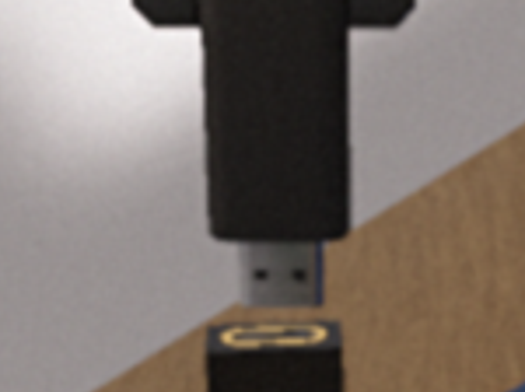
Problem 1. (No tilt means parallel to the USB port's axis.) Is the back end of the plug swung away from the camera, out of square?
Yes
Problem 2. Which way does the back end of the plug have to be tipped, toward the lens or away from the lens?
Toward the lens
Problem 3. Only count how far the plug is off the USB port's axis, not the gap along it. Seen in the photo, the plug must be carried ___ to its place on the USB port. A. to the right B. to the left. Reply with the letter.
B
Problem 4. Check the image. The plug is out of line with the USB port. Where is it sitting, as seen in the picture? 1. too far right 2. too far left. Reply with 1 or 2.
1
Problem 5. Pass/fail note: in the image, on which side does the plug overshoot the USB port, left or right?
Right
